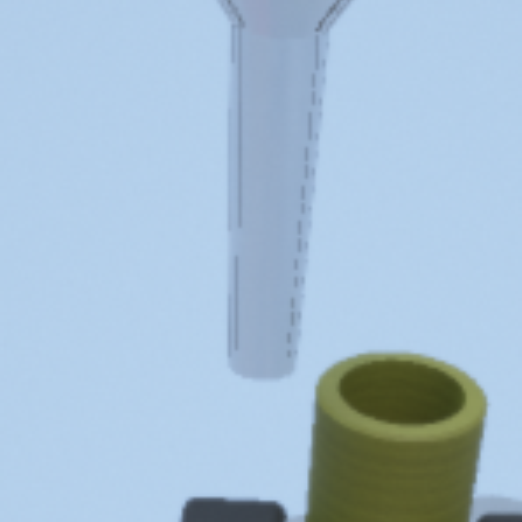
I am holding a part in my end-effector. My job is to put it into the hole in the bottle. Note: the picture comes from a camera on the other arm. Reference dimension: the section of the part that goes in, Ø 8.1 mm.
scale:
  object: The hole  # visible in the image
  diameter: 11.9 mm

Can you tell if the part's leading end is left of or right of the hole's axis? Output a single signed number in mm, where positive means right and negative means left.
-13
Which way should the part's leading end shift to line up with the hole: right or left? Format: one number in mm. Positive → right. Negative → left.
13
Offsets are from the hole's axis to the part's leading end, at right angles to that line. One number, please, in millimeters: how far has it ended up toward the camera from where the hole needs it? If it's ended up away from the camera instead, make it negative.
-1 mm
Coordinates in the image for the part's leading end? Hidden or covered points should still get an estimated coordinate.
(262, 363)
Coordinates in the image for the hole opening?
(402, 391)
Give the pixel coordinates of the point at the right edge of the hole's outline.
(466, 397)
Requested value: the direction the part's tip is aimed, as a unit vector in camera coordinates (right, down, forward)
[-0.08, 0.83, 0.55]
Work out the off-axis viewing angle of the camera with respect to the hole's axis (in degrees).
60 deg
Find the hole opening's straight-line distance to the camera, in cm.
13.1 cm
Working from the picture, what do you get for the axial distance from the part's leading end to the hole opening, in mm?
1 mm
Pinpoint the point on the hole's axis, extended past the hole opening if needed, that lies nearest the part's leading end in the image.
(403, 382)
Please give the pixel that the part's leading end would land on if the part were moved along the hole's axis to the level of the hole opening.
(261, 372)
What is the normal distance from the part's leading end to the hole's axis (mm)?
13 mm
